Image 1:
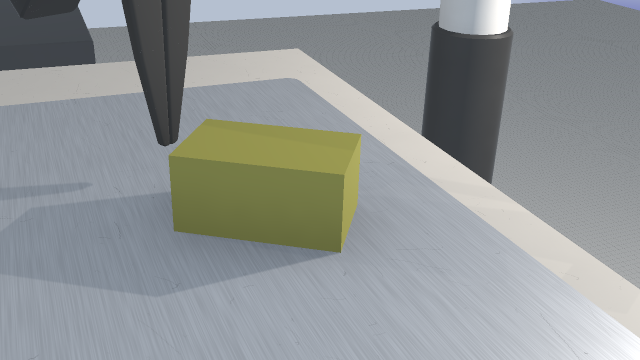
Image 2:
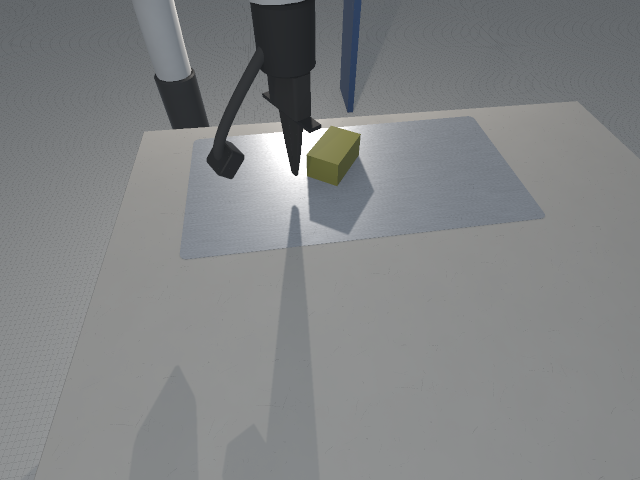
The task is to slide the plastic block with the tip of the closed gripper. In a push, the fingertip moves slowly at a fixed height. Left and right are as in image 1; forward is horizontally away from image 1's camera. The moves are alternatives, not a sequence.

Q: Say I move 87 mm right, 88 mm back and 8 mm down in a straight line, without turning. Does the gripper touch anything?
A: Yes

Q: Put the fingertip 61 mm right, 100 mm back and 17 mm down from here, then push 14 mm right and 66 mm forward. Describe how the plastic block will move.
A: It slides, and turns counterclockwise by about 40° (seen from above).

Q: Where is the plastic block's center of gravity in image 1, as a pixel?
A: [269, 181]

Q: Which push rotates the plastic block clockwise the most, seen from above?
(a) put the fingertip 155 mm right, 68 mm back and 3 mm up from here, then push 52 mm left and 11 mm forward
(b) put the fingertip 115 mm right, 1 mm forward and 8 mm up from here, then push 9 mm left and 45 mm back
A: (b)

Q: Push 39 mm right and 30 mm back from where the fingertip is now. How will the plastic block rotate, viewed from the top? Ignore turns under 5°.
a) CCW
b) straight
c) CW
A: b

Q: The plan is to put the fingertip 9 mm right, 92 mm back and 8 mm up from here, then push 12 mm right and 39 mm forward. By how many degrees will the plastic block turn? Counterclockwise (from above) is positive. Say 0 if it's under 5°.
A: -19

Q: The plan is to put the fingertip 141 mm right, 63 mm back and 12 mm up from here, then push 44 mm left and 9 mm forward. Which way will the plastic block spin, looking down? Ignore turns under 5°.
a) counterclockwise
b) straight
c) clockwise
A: b

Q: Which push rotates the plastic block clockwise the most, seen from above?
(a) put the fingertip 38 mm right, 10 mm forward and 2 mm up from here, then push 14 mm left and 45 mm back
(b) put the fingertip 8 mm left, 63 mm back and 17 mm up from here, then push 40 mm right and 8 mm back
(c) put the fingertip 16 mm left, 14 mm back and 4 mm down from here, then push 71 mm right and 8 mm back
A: (c)

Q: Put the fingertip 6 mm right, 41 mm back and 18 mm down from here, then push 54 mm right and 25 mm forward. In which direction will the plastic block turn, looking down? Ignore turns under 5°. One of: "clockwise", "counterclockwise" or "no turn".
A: clockwise

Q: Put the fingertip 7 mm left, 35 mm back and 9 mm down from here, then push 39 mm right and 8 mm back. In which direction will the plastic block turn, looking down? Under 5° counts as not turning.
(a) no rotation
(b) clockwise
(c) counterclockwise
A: a
